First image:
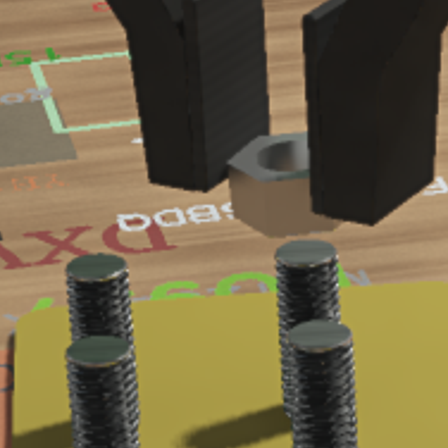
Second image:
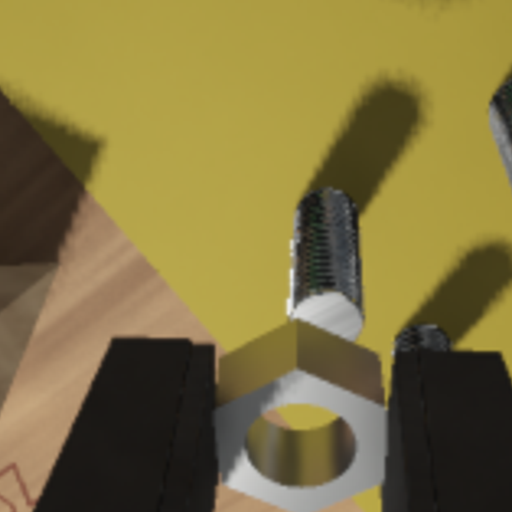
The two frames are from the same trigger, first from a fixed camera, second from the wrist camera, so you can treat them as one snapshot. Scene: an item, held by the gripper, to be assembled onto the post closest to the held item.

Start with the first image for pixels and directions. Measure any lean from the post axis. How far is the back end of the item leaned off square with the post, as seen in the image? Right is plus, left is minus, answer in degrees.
-2.5°
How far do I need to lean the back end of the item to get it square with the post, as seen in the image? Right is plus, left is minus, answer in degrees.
2.5°
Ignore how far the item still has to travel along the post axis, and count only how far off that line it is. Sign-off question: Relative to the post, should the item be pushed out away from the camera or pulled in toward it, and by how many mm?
Out away from the camera, 9.1 mm
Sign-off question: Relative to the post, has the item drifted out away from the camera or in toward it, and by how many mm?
In toward the camera, 9.1 mm
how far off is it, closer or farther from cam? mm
closer, 9.1 mm
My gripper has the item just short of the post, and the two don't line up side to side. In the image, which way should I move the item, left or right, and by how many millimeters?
Right, 2.1 mm
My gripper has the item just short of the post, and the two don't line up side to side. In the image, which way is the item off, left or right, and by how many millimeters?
Left, 2.1 mm
